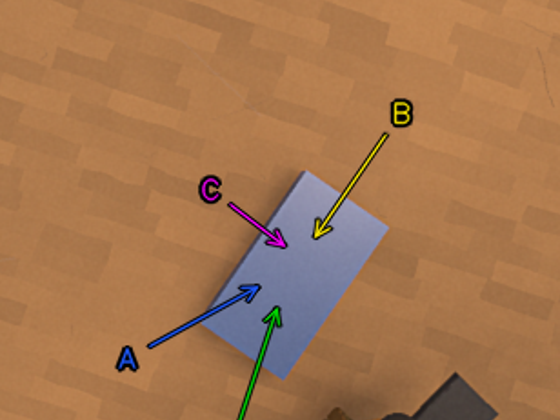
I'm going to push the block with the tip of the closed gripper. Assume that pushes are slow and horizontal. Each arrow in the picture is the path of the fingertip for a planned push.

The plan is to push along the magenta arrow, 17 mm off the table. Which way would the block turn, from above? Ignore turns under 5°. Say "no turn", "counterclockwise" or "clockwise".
clockwise
